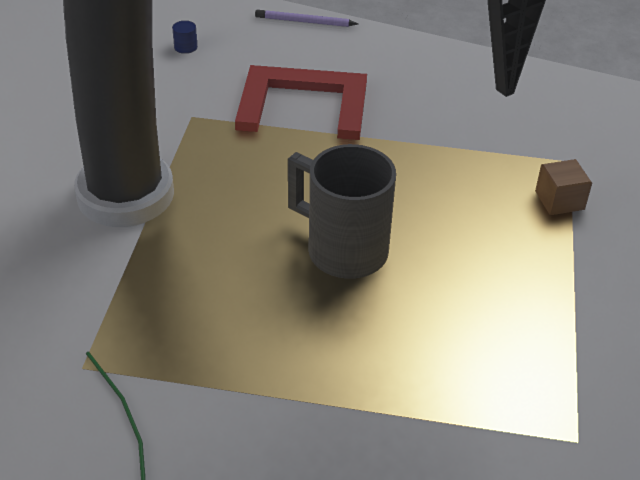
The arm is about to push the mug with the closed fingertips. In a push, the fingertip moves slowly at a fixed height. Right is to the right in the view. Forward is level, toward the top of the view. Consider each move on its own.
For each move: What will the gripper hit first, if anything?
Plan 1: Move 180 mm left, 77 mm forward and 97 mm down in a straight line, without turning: Nothing
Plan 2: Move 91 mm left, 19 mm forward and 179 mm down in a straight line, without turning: The mug
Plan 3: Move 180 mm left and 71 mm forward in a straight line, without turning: Nothing
